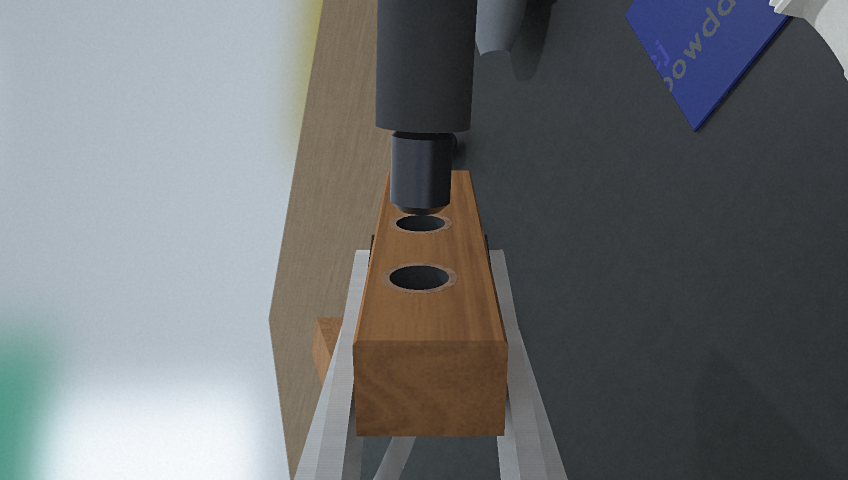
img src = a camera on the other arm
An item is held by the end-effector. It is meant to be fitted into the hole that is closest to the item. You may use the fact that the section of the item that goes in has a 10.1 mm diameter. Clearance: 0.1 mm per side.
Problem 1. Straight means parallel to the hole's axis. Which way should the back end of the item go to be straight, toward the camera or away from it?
Toward the camera, by 4°.
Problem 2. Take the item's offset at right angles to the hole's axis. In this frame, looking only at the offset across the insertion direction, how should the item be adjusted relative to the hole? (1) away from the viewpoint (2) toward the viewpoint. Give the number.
2
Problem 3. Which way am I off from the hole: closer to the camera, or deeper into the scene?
Deeper into the scene.
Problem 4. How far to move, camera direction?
2.0 mm toward the camera.
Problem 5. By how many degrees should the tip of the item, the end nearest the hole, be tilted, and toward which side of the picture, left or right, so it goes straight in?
2° to the right
